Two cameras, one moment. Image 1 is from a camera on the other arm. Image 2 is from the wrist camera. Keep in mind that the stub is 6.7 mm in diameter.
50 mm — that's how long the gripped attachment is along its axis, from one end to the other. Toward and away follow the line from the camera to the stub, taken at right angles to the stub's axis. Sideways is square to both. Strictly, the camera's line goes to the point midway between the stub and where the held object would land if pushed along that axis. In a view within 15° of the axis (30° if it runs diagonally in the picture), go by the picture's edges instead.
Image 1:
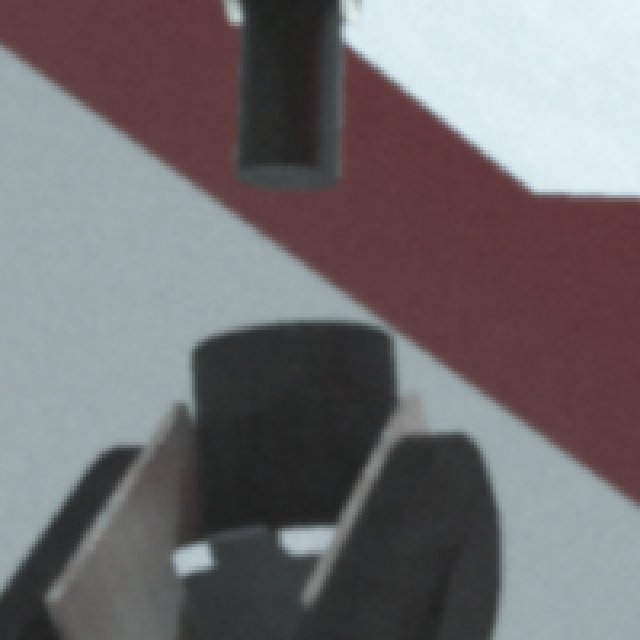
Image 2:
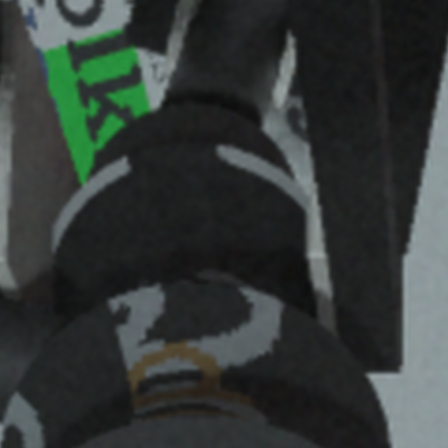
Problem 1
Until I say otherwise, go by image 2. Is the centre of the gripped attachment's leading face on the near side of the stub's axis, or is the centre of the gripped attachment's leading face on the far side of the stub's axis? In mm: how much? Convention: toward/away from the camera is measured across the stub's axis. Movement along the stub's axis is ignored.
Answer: 1.5 mm to the far side
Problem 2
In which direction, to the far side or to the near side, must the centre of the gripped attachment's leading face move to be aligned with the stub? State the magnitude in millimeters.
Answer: 1.5 mm to the near side
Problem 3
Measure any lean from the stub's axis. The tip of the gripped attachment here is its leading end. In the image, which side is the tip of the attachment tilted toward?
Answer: Left
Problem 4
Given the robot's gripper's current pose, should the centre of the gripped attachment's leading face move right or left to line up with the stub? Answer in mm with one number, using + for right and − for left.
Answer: -0.6
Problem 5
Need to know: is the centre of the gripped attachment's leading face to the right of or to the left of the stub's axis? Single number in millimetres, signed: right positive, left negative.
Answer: 0.6
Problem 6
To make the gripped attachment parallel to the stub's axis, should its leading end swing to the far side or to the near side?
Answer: Near side
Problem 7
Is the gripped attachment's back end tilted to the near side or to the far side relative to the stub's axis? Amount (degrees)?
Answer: 3° to the near side
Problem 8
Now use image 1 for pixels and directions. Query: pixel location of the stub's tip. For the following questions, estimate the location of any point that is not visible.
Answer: [287, 179]
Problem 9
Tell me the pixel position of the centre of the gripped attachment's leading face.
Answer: [292, 342]
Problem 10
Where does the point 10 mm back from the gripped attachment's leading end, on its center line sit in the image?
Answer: [304, 497]
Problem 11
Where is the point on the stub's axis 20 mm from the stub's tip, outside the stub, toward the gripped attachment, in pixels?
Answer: [276, 490]
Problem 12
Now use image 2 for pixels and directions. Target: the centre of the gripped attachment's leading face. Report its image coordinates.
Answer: [192, 207]
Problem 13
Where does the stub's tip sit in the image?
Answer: [209, 124]
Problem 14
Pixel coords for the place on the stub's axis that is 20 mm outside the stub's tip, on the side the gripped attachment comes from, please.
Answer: [171, 240]
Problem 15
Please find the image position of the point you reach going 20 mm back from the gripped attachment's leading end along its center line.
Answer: [194, 337]
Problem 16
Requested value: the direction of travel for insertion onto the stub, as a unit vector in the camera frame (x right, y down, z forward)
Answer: [0.03, -0.52, 0.85]
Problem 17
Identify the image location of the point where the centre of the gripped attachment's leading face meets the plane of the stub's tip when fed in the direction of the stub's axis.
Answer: [210, 149]
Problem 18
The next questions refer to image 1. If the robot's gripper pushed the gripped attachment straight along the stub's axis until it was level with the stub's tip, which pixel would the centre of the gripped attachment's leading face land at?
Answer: [297, 184]
